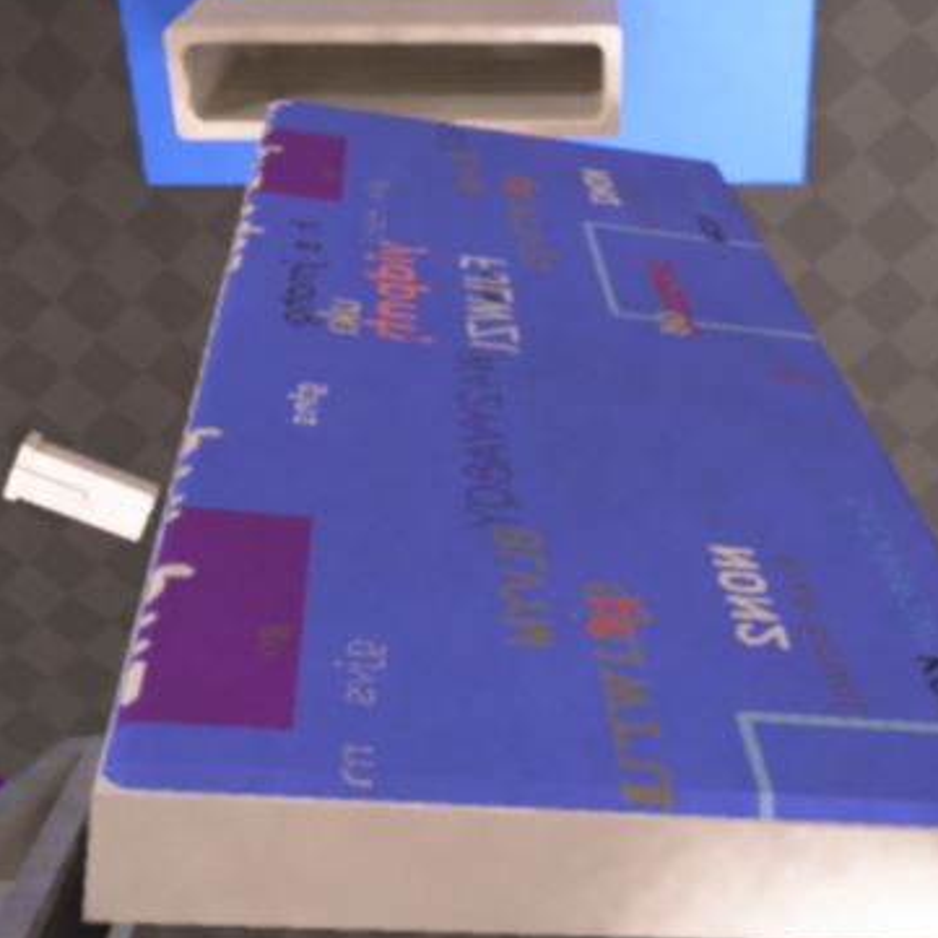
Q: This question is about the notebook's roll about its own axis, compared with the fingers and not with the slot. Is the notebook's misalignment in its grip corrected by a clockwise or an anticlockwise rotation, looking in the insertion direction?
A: Anticlockwise

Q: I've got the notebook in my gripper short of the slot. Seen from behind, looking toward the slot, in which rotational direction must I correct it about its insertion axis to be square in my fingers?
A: Counter-clockwise

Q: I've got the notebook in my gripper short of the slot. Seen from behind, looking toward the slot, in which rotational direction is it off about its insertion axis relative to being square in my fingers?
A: Clockwise

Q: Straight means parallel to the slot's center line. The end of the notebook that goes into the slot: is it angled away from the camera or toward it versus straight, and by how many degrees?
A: Away from the camera, 3°

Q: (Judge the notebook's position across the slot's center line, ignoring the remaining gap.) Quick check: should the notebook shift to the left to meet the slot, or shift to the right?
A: It should shift to the left.

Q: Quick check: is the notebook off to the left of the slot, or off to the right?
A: It's off to the right.

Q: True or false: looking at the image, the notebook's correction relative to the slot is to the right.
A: False

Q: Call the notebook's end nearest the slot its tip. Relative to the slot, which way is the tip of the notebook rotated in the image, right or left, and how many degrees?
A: Left, 7 degrees

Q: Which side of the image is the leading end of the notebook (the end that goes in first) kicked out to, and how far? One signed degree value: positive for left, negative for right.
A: 7°

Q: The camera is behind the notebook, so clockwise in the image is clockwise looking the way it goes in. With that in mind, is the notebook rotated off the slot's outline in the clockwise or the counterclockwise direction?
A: It's rotated off in the clockwise direction.

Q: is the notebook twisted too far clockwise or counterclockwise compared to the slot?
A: clockwise
